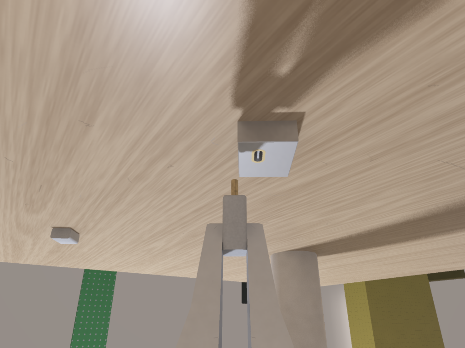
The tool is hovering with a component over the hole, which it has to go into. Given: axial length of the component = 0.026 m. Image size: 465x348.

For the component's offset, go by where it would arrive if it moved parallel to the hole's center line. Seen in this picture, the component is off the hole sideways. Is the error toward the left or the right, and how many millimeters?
Toward the left, 9.1 mm
